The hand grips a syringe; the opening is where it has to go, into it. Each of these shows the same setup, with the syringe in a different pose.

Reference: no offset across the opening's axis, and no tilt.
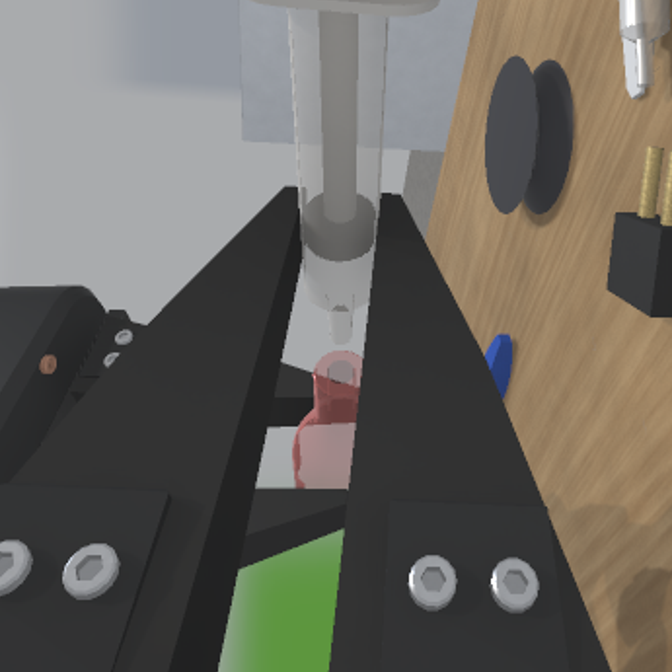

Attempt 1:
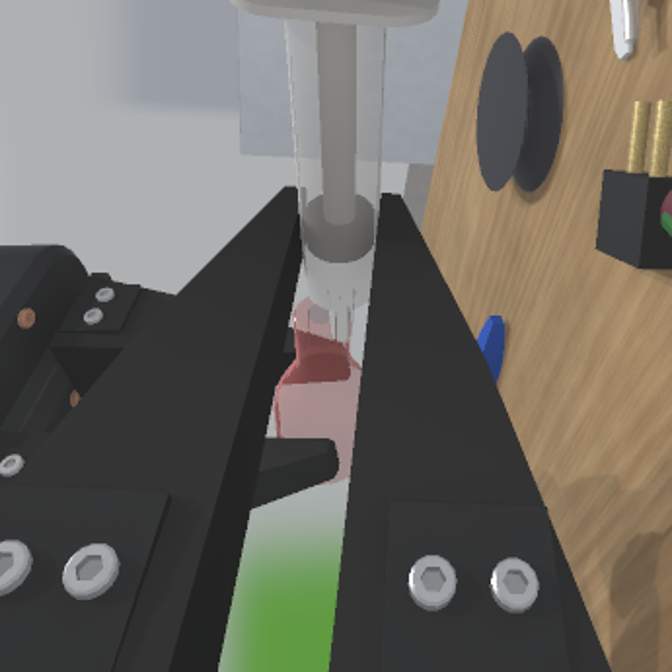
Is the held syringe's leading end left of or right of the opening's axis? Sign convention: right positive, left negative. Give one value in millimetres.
4.2

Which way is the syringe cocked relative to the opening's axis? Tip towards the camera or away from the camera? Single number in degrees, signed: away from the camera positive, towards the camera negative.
4

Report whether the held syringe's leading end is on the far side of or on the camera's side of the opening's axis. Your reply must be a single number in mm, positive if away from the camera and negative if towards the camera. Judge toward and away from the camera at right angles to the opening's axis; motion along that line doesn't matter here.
-6.1

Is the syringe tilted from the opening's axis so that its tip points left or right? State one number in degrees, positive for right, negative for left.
1
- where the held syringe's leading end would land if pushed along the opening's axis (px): (342, 333)
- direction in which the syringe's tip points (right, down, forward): [-0.09, 0.73, 0.68]

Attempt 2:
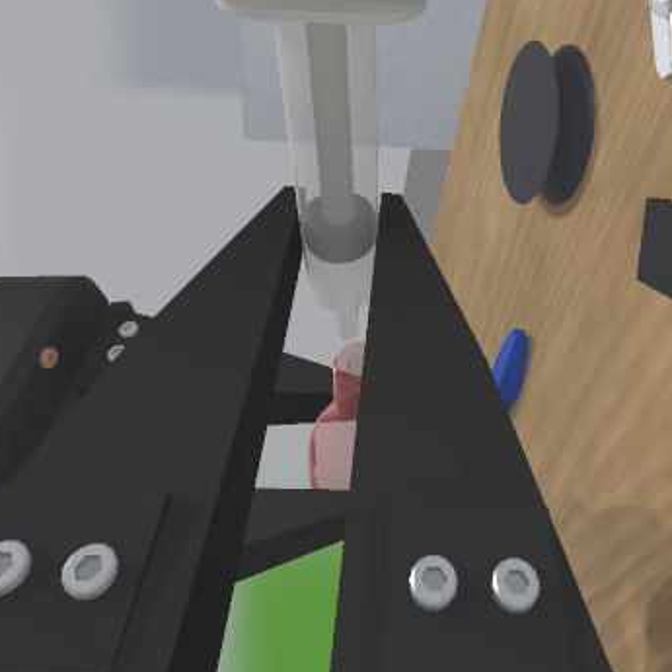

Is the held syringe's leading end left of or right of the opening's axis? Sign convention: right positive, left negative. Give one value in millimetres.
-3.4

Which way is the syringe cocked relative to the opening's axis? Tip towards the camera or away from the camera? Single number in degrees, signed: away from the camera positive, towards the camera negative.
3

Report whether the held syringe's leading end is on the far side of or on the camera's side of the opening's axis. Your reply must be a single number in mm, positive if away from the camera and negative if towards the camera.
6.6

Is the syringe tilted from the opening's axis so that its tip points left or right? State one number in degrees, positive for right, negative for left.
2
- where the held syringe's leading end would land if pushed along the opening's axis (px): (347, 339)
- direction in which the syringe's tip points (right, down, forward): [-0.05, 0.73, 0.68]

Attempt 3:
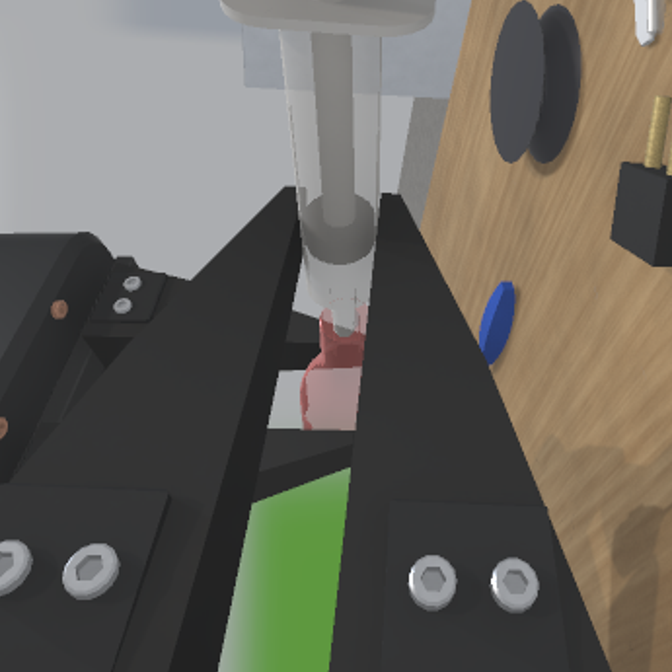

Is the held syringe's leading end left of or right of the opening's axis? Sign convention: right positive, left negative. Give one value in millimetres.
-0.5

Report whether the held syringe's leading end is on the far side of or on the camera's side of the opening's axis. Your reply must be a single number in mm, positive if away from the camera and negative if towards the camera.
-6.4

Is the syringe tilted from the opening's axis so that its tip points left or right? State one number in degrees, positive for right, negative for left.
1
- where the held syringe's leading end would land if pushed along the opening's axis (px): (344, 342)
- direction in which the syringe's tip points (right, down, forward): [-0.08, 0.70, 0.71]

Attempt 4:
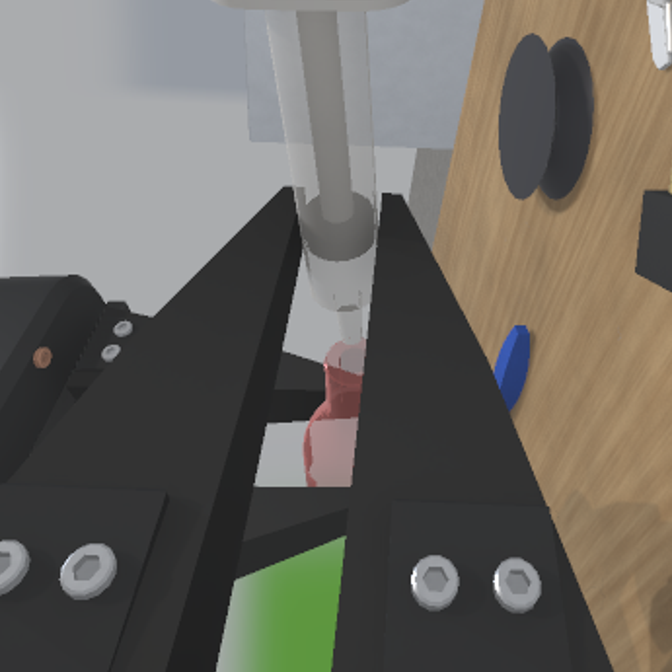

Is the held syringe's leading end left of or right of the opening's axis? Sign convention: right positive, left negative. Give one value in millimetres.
-0.6

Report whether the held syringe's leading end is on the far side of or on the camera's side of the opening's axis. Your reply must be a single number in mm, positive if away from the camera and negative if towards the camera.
5.4

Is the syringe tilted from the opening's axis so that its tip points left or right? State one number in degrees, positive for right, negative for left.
3
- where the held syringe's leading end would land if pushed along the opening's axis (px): (351, 339)
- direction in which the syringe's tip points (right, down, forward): [-0.02, 0.76, 0.65]

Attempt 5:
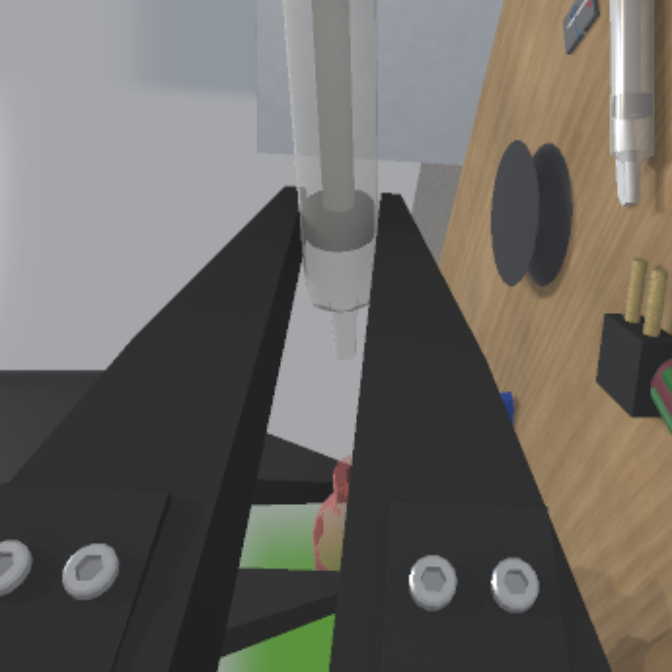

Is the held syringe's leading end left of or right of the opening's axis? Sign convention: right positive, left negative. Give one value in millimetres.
-3.2

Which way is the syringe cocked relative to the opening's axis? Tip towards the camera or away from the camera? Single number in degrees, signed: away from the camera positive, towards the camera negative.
-11

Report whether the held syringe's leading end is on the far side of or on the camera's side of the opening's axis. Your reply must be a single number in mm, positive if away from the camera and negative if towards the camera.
-1.4

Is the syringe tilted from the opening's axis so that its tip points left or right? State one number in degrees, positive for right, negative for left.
2
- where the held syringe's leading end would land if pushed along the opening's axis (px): (345, 480)
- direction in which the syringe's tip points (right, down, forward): [-0.04, 0.87, 0.50]

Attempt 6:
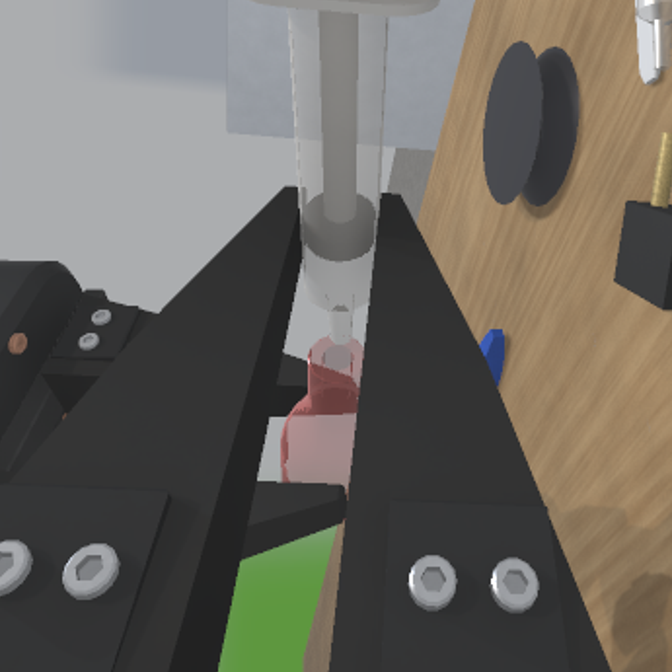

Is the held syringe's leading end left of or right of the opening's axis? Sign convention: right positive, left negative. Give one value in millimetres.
0.4

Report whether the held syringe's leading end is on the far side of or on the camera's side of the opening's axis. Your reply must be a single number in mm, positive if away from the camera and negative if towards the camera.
4.2

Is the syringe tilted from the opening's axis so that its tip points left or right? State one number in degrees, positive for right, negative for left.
2
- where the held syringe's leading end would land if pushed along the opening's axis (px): (340, 341)
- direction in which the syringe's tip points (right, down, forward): [-0.09, 0.76, 0.65]
